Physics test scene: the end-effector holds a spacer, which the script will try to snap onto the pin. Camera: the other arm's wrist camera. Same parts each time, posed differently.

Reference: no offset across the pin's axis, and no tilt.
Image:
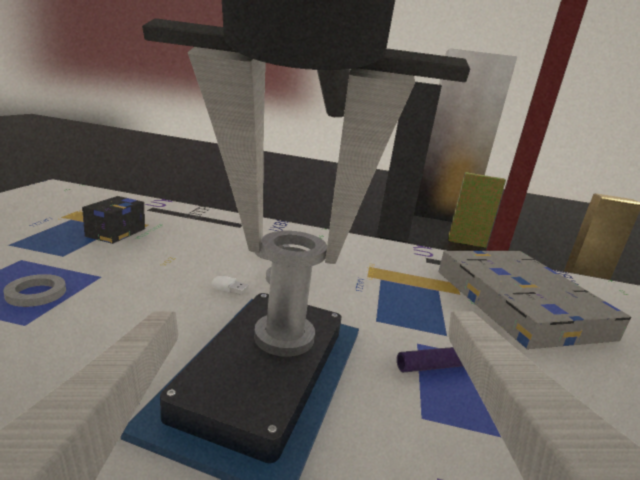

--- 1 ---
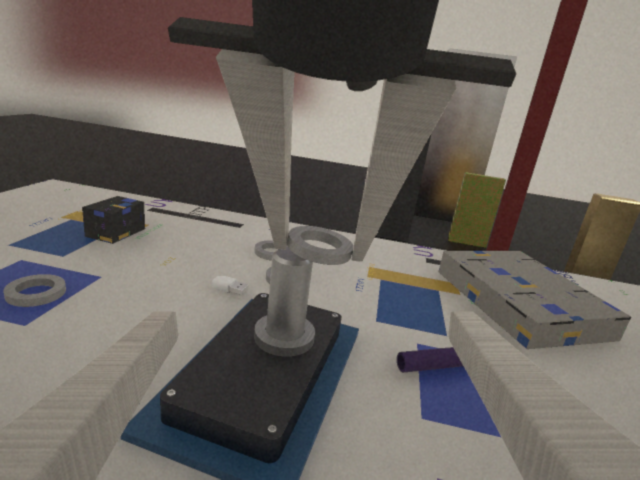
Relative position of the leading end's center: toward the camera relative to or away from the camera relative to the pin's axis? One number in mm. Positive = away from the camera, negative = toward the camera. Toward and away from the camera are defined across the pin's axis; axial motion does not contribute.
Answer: -1
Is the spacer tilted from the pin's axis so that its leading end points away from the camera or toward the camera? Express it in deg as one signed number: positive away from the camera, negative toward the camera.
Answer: 1
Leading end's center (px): (319, 249)
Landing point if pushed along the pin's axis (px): (317, 257)

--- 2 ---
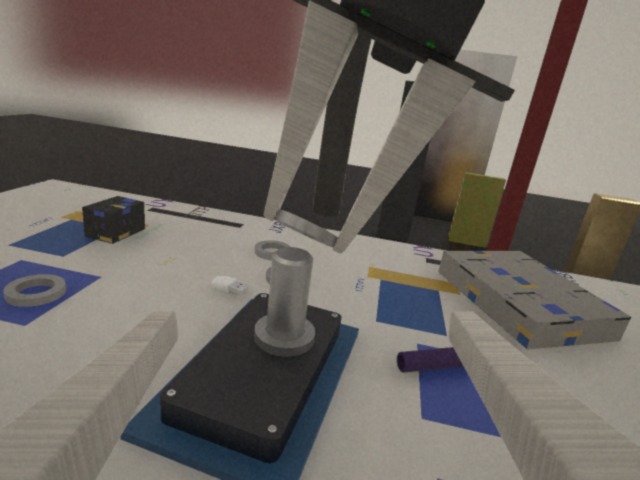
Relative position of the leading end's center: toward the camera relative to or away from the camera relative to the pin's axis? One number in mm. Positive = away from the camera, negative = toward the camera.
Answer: 5
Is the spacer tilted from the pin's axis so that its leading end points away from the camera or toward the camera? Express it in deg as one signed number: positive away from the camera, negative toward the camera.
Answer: -23
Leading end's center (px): (303, 233)
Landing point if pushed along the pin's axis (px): (301, 251)

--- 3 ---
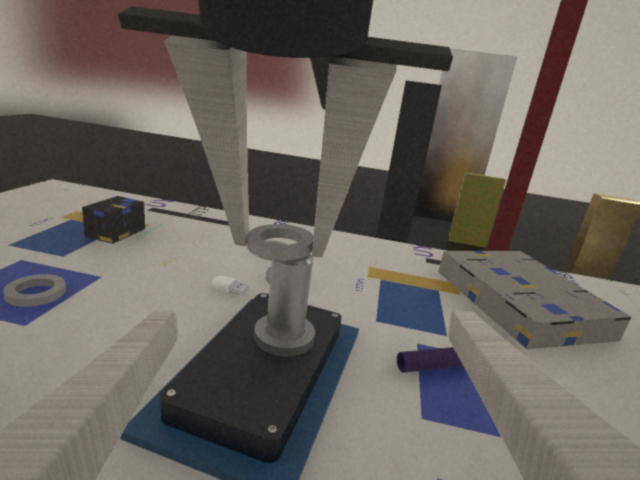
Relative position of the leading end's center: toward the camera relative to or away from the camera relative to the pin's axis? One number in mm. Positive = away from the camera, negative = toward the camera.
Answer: -1
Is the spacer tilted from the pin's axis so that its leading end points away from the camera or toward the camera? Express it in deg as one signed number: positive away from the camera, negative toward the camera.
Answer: 1
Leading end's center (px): (280, 246)
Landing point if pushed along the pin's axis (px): (279, 252)

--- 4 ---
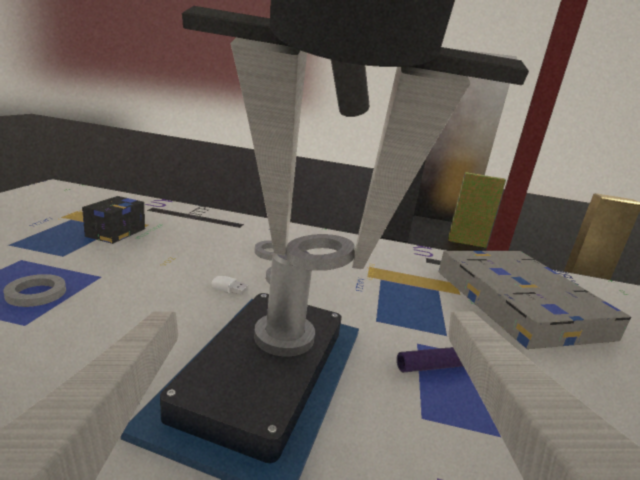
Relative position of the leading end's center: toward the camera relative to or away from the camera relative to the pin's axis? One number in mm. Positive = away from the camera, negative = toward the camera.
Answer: -9
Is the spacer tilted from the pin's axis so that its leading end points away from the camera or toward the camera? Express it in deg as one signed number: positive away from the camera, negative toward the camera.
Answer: -1
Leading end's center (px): (320, 256)
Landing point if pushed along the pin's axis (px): (319, 263)

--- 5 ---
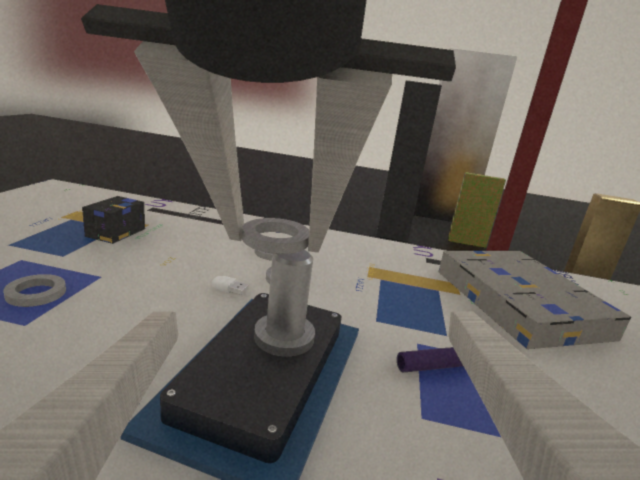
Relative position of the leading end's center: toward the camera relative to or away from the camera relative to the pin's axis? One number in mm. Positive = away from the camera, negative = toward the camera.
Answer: -3
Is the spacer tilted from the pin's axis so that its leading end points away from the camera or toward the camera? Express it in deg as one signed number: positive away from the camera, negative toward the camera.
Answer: 0
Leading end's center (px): (276, 240)
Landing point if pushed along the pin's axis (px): (274, 254)

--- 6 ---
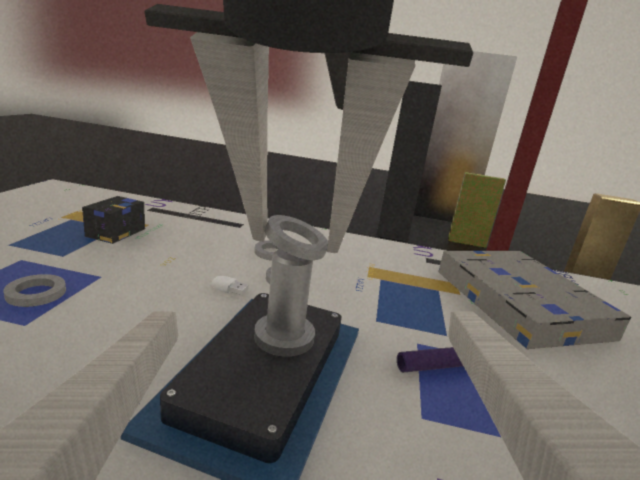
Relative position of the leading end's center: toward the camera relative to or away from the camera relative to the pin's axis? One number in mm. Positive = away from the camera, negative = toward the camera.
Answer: 3
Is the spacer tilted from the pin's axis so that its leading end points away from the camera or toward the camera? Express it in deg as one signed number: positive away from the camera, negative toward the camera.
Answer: 2
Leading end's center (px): (295, 241)
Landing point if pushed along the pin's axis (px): (293, 252)

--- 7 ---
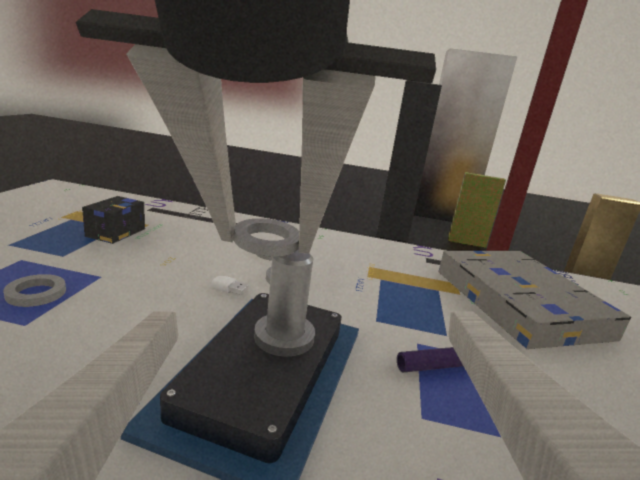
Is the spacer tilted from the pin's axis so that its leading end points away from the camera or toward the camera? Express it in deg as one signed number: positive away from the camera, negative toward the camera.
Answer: 2
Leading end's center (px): (266, 241)
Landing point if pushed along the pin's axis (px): (266, 251)
